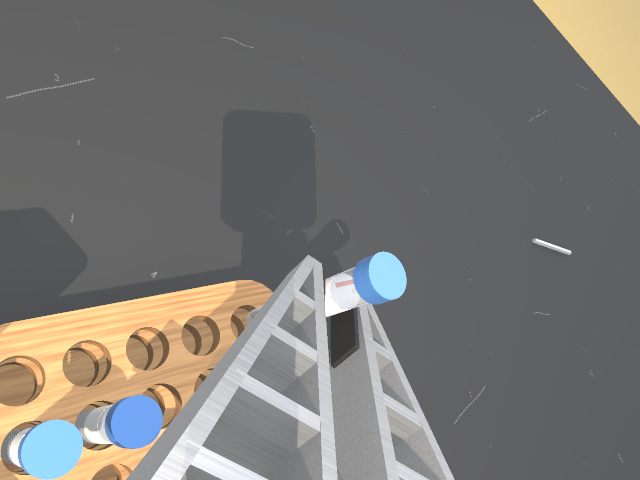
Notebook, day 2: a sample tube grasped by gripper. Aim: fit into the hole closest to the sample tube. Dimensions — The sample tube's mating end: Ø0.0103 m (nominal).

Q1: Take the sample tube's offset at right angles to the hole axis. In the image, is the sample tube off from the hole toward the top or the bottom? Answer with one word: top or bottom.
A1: bottom
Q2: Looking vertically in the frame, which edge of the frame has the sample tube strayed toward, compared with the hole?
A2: The bottom edge
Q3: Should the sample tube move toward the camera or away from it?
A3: away
